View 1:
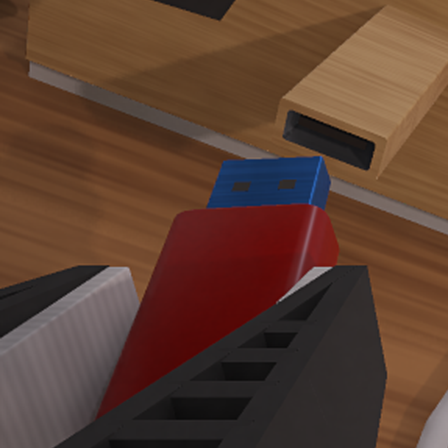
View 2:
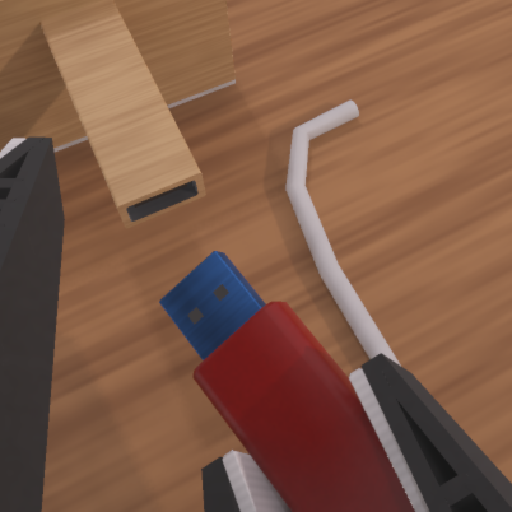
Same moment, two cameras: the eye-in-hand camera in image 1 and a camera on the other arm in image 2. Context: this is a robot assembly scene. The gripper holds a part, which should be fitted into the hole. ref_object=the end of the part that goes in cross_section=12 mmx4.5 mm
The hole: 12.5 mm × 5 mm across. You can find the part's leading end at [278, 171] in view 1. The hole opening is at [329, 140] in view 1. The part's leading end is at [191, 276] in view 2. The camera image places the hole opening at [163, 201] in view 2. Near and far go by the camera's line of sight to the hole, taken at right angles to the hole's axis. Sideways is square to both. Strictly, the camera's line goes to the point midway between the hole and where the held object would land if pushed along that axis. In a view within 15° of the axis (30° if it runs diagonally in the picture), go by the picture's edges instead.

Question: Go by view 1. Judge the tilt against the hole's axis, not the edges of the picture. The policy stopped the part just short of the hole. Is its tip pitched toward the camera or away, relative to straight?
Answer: Its tip is pitched toward the camera.
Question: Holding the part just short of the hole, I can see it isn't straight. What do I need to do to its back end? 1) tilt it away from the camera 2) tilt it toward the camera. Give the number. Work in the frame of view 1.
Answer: 2
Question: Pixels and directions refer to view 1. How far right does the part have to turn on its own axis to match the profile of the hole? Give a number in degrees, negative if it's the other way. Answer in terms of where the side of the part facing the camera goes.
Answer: +23
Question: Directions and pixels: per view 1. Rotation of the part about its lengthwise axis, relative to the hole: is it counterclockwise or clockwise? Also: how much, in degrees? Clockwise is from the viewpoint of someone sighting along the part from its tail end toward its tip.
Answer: counterclockwise, 23 degrees
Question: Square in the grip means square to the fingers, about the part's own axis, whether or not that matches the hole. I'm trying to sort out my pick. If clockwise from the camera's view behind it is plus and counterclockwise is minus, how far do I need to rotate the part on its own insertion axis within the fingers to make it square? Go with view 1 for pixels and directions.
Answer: -3°
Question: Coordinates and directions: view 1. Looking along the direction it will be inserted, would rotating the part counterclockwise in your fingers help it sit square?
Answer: Yes
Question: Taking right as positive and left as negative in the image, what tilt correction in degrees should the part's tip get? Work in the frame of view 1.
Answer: 16°
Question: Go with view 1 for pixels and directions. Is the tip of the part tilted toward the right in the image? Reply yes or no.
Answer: no
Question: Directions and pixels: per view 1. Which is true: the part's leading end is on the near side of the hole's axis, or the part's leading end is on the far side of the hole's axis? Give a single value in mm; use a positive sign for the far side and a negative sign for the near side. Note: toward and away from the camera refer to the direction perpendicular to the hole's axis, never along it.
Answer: -1.9
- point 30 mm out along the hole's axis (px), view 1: [237, 241]
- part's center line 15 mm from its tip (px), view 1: [254, 250]
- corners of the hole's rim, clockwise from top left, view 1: [288, 108], [376, 143], [368, 171], [281, 138]
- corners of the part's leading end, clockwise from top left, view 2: [157, 301], [214, 249], [224, 251], [169, 302]
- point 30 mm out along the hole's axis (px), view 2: [233, 353]
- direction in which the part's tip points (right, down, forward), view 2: [-0.63, -0.71, 0.30]
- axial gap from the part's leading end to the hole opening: 16.5 mm
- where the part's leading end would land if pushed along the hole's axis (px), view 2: [154, 195]
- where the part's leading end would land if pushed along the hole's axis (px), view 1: [325, 122]
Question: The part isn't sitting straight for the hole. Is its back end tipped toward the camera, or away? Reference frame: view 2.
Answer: Away
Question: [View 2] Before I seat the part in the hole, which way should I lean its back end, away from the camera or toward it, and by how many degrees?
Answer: Toward the camera, by 10 degrees.
